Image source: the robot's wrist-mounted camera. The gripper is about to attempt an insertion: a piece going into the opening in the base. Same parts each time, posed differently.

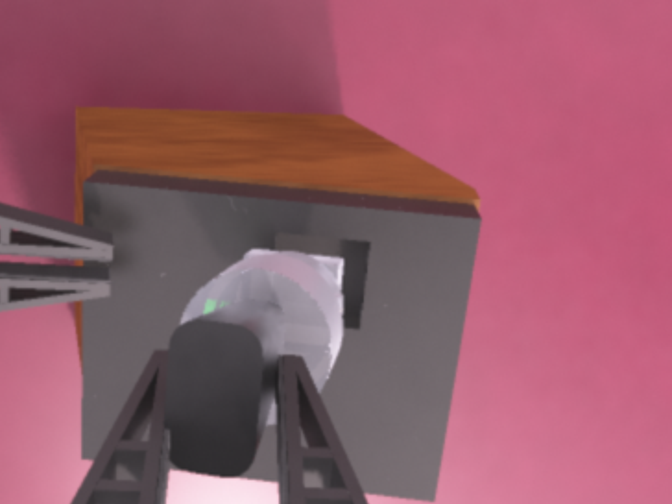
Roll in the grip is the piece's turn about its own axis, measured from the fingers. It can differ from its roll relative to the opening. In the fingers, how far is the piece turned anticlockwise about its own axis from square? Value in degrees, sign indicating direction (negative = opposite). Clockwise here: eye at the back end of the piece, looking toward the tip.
-2
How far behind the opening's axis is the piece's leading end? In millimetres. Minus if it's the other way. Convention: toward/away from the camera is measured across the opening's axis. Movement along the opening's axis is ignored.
+1.0
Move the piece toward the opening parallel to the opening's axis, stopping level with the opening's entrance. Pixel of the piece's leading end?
[297, 282]

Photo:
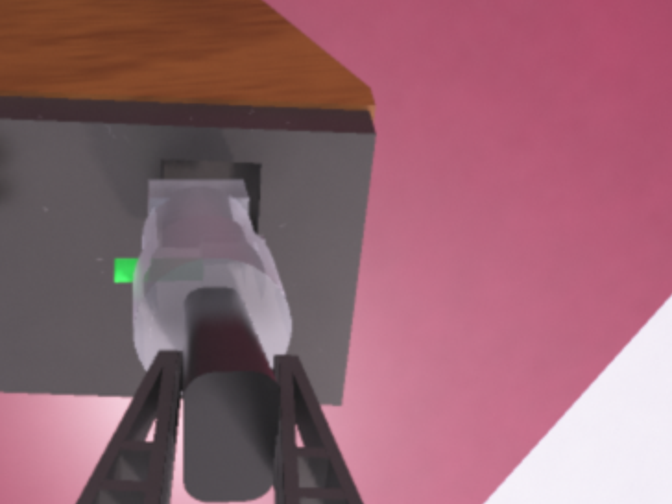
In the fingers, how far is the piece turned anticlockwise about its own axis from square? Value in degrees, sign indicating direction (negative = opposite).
0
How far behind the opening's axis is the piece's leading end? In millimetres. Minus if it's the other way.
+2.1
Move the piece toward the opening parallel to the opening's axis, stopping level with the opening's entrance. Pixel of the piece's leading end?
[196, 212]
